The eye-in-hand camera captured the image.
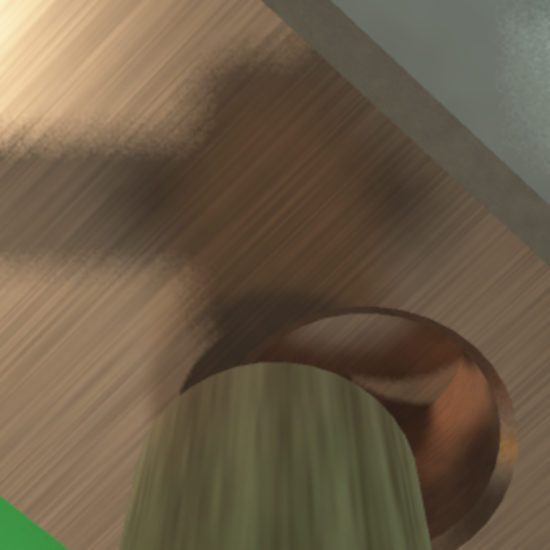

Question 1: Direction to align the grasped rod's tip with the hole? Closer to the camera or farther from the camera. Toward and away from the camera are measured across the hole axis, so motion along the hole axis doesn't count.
farther

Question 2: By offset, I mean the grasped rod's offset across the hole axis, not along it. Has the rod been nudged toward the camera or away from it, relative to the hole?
Toward it

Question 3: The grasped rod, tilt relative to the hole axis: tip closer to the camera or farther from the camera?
farther

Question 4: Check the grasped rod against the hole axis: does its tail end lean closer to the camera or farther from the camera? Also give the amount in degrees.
closer, 3°

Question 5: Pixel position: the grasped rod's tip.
(276, 494)

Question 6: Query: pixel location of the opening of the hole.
(363, 447)

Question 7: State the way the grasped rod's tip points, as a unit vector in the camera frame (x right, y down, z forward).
[0.01, -0.22, 0.98]

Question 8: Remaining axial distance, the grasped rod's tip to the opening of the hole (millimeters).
6.7 mm

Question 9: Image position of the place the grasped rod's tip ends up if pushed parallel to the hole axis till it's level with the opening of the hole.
(276, 445)
